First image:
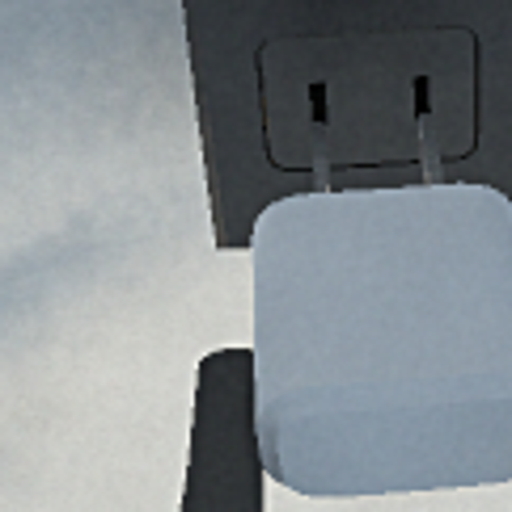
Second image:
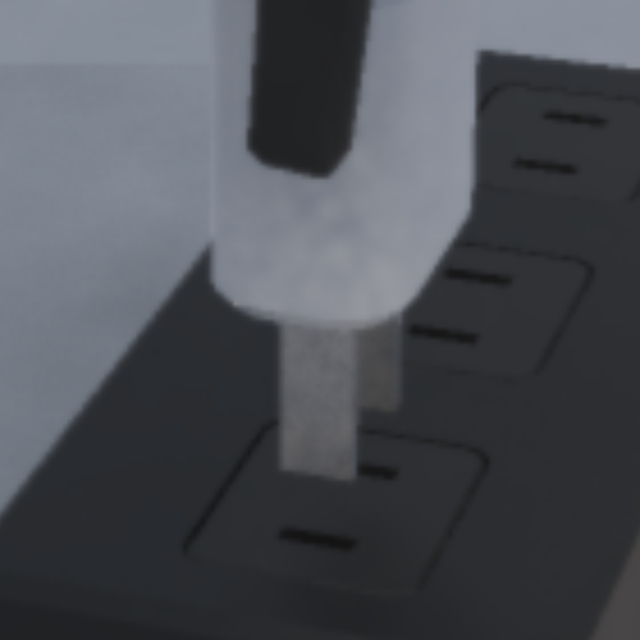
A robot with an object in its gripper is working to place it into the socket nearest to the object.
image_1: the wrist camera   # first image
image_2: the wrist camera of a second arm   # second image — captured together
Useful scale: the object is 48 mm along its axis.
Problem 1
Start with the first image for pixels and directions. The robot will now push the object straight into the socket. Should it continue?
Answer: Yes. It's lined up and straight, so slide it straight in.
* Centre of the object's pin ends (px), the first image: [372, 136]
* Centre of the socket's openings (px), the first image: [370, 101]
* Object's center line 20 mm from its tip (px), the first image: [385, 251]
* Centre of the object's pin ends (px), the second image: [341, 440]
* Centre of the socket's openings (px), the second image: [339, 503]
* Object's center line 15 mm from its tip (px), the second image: [343, 286]
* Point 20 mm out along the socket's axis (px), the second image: [341, 302]
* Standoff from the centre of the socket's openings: 6.6 mm
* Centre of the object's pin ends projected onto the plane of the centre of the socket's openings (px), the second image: [340, 504]
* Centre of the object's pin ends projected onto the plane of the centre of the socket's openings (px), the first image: [368, 102]
